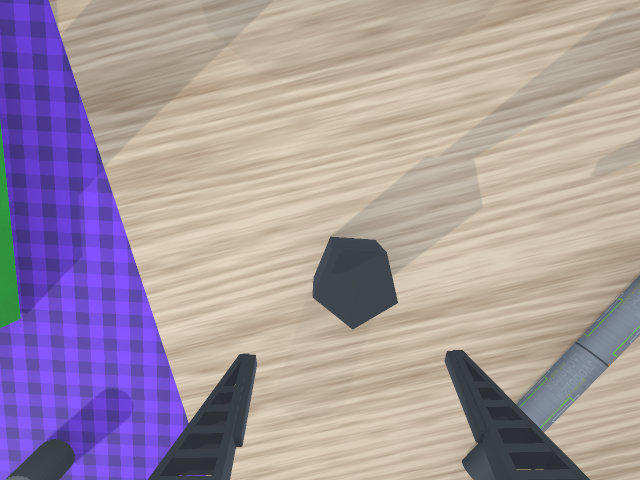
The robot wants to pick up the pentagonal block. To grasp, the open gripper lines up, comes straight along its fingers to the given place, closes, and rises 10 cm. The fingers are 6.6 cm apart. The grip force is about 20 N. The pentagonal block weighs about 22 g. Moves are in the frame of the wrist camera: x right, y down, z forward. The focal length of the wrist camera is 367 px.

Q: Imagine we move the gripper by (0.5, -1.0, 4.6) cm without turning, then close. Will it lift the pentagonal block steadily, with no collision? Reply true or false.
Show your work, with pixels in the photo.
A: Open fingertips: (284, 306) and (423, 303)
Their height above the table: 0.7 cm
Way in: clear.
The fingers overlap it by 1.3 cm from their tips.
They only catch its edge, so the first finger pushes it aside.
Answer: false

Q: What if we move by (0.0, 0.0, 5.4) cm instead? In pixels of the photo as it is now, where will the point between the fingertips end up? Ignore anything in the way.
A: (341, 322)

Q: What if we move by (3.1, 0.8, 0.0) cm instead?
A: (438, 381)

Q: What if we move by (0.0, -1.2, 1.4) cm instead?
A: (347, 314)

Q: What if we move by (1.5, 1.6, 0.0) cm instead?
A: (392, 403)

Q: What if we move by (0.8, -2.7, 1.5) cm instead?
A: (367, 275)

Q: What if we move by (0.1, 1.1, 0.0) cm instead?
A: (353, 389)

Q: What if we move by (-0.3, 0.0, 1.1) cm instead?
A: (341, 348)

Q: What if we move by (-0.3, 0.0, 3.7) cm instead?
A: (336, 330)
